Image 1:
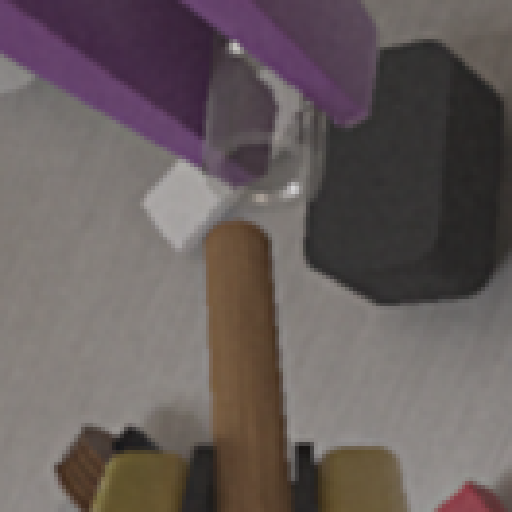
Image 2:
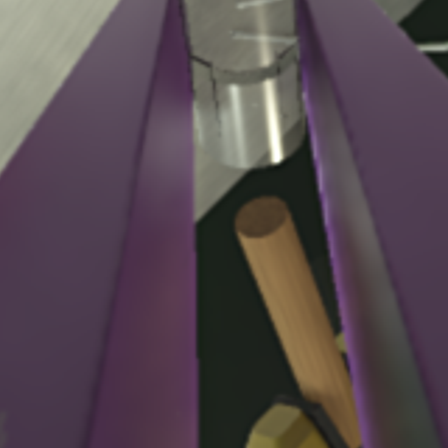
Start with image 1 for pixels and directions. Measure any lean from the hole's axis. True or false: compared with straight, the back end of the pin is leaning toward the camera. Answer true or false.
true
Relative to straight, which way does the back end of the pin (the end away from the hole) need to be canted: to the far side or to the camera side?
Far side
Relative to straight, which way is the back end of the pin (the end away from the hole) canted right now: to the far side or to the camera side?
Camera side
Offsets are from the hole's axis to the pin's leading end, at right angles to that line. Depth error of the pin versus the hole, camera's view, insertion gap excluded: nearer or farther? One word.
nearer
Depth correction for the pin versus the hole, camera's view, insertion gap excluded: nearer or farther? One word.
farther
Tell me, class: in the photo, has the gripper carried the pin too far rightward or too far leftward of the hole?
It has carried it too far leftward.
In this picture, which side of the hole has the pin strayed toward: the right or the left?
It has strayed toward the left.
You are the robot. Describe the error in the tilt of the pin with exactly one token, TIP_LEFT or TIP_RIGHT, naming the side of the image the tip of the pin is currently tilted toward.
TIP_LEFT
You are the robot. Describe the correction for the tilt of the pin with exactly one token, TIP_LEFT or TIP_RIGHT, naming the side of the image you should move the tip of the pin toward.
TIP_RIGHT
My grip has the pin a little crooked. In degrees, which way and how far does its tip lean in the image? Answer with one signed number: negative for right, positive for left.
5°
